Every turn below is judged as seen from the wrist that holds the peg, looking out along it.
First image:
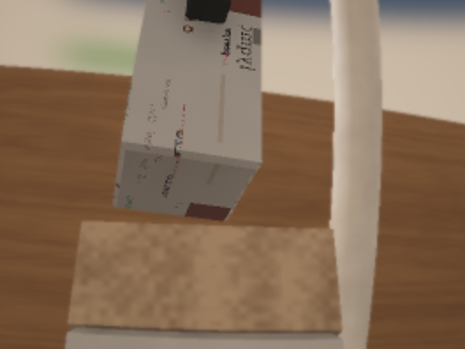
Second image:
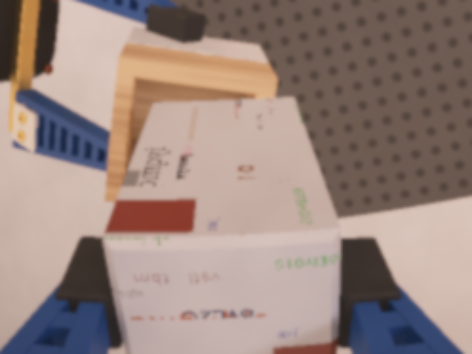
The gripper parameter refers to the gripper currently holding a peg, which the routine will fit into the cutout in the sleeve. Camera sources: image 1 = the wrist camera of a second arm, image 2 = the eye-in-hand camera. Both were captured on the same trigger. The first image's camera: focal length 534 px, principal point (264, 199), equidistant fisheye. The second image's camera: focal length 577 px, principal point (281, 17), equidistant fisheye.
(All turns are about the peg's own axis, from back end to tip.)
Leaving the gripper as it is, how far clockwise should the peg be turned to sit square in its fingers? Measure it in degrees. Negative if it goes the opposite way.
3
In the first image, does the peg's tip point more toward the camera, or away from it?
toward
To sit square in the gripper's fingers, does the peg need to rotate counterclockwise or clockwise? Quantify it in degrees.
clockwise, 3°
